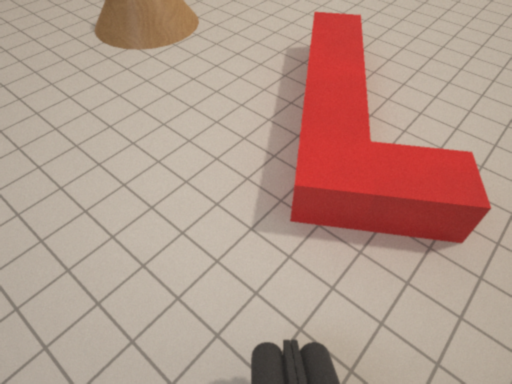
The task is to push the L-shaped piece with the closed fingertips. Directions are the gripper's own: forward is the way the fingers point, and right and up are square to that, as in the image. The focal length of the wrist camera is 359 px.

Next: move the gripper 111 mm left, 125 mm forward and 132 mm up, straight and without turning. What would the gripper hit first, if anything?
Nothing
